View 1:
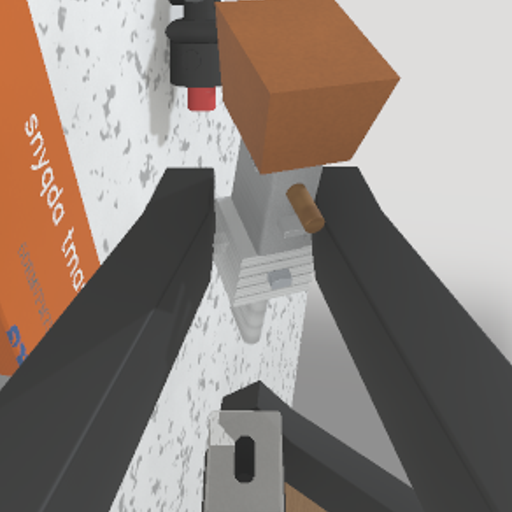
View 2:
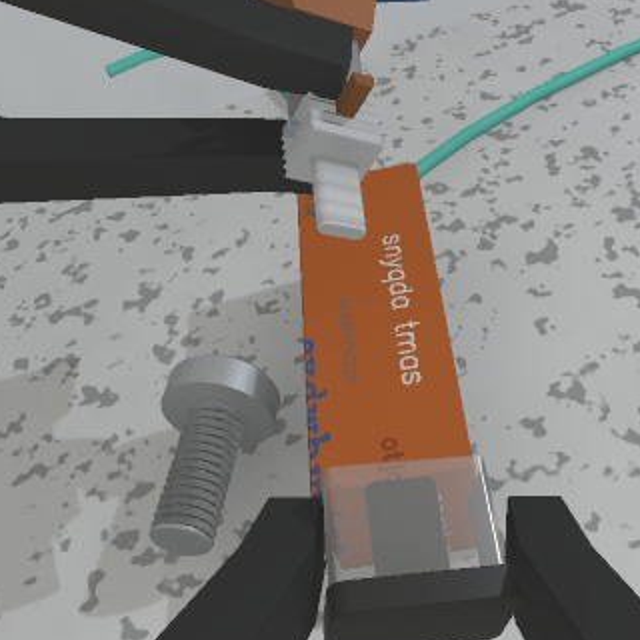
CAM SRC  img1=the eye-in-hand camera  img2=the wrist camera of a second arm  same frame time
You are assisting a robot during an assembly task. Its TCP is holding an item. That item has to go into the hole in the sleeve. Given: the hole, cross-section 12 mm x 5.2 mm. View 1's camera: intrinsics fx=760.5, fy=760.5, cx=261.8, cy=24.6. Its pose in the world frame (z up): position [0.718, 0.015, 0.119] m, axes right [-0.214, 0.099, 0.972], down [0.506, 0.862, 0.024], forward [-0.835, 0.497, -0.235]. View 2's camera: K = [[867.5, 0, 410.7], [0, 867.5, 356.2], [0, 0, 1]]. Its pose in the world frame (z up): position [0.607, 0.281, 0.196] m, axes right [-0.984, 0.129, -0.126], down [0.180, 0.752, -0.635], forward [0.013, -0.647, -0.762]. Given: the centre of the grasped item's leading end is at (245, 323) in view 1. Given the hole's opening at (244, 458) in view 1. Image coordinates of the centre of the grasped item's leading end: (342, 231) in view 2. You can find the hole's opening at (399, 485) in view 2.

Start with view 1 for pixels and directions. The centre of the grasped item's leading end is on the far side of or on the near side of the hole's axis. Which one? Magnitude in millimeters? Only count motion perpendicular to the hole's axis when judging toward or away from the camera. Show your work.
View 1: tip at (245, 323), hole at (244, 458)
View 2: tip at (342, 231), hole at (399, 485)
Let g be the gap along the axis, d the offset away from view 1's camera, and s the offset to the right in view 1
s ≈ -0.5 mm
In view 1 it looks 24.3 mm out along the axis: 0.48 g + 0.88 d = 24.3
In view 2 it looks 52.2 mm out along the axis: 0.91 g - 0.07 d + 0.41 s = 52.2
Solving: g = 57.3 mm, d = -3.6 mm
Answer: Near side, 3.6 mm
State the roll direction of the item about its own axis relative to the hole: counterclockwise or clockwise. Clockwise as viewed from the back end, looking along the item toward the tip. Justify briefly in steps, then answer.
Across its tip, its midline runs from (236, 325) to (253, 321)
Matched to the hole, that would run from (236, 322) to (253, 324)
So it's rolled about 21° counterclockwise
Answer: Counterclockwise
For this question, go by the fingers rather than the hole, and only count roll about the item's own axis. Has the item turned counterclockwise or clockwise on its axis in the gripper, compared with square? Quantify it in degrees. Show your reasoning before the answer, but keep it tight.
Across its tip, its midline runs from (236, 325) to (253, 321)
Square in the fingers, that would run from (236, 322) to (253, 324)
So it's rolled about 21° counterclockwise
Answer: Counterclockwise, 21°
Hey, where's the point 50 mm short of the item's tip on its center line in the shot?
(283, 138)
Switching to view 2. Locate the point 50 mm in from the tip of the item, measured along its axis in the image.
(320, 52)
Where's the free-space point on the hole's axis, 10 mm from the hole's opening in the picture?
(392, 433)
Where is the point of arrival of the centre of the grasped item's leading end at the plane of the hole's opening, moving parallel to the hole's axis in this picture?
(376, 489)
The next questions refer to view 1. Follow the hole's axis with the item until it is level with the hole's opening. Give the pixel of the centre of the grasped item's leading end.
(242, 474)
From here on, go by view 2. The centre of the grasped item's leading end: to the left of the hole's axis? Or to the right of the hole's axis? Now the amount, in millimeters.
Left, 3.9 mm
